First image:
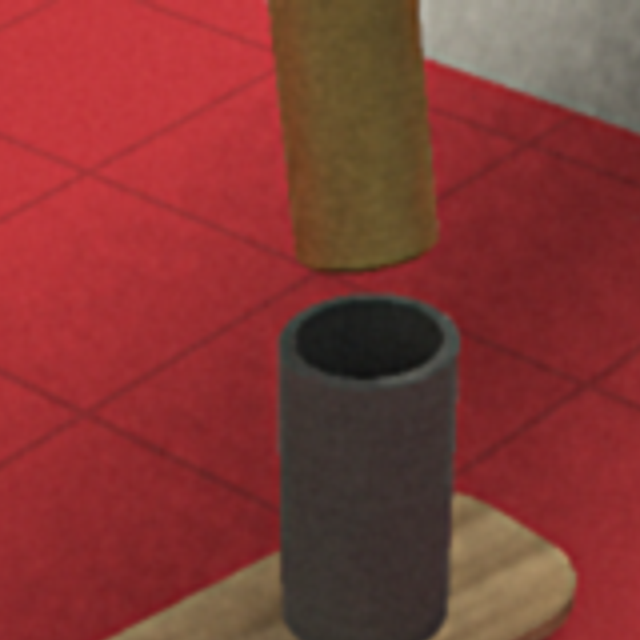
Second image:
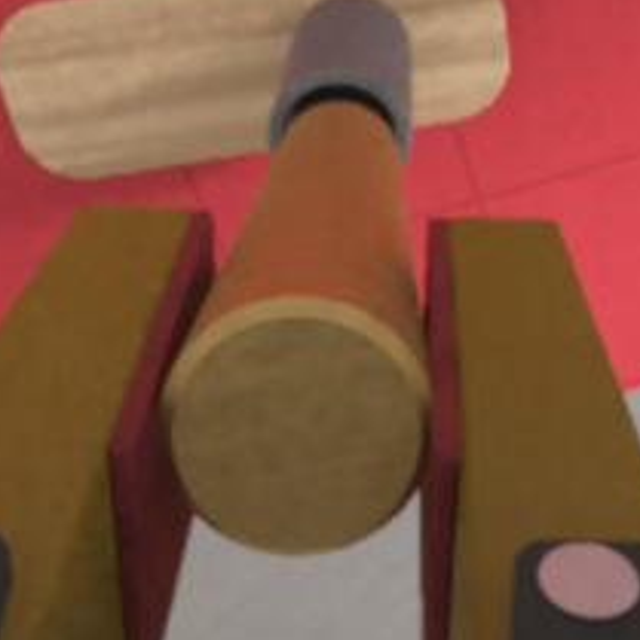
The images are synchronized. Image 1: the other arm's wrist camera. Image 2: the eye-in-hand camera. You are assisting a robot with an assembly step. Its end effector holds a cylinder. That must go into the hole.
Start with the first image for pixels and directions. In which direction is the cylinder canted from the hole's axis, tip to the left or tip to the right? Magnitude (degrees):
6° right
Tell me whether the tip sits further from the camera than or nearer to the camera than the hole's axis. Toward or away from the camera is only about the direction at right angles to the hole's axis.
further
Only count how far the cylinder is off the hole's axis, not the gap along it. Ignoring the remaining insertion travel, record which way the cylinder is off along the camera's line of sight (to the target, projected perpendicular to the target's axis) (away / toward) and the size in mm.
Away, 1.5 mm
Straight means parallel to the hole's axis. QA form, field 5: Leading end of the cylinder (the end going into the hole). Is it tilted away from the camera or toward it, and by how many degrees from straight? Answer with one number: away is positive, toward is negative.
-14°
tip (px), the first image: (367, 254)
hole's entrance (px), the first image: (368, 338)
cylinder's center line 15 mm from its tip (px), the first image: (354, 123)
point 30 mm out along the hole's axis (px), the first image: (371, 100)
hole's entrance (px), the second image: (339, 138)
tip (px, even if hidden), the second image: (339, 159)
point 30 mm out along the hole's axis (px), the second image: (326, 234)
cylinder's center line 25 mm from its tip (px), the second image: (333, 194)
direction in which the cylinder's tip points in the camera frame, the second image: [-0.06, -0.17, 0.98]
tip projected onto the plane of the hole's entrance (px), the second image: (343, 130)
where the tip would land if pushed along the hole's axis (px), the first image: (366, 331)
